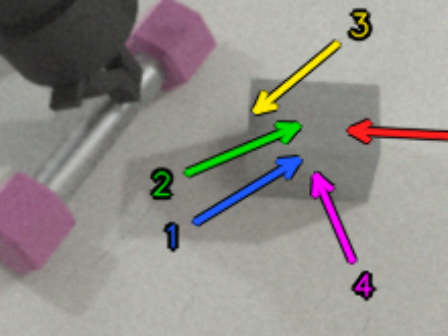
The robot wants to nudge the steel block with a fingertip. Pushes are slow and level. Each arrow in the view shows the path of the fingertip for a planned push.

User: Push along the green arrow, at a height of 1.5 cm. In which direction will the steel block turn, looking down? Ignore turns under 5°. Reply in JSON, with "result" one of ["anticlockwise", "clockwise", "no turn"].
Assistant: {"result": "clockwise"}
